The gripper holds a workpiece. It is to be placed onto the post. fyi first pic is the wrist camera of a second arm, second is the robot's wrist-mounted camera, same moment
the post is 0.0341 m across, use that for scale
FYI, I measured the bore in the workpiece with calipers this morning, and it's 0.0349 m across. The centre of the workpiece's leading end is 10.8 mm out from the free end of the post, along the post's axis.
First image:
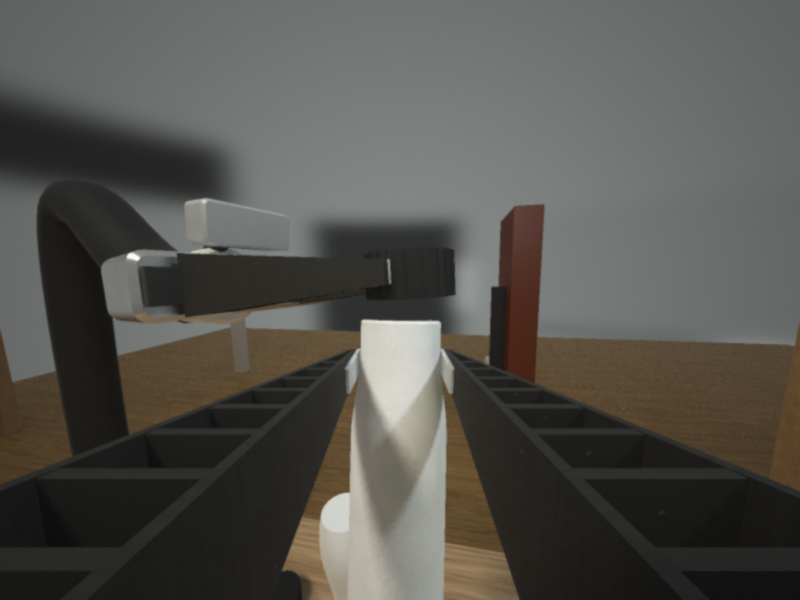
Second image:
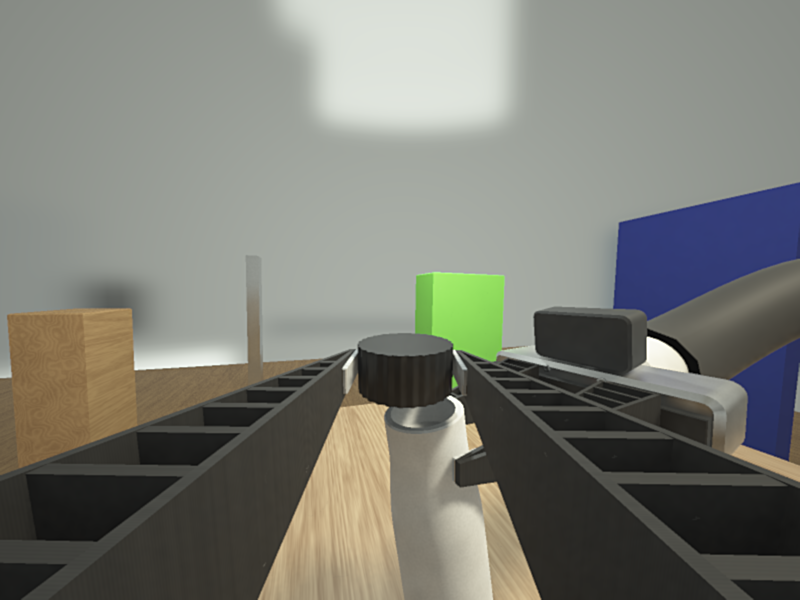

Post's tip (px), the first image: (401, 320)
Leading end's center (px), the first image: (410, 296)
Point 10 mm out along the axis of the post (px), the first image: (401, 297)
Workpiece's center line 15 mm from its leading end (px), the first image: (409, 262)
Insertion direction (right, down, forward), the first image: [-0.02, 1.00, -0.02]
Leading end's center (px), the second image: (405, 386)
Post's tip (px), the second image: (422, 409)
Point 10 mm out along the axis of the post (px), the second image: (419, 387)
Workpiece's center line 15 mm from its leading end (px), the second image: (405, 352)
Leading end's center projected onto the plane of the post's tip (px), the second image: (408, 410)
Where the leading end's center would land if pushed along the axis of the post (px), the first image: (410, 320)
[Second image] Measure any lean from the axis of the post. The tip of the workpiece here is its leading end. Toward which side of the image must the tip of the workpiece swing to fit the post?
Right
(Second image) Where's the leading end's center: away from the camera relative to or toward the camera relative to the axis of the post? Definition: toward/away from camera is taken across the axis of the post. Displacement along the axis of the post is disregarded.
Away
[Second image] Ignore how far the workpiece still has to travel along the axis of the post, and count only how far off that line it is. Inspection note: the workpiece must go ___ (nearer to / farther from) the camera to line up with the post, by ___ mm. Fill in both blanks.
Nearer to, 1 mm
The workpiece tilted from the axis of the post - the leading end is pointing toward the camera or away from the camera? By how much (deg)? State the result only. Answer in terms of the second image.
0 degrees
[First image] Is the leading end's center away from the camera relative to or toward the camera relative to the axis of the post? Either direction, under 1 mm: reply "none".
Away
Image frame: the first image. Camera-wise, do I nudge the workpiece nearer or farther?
nearer
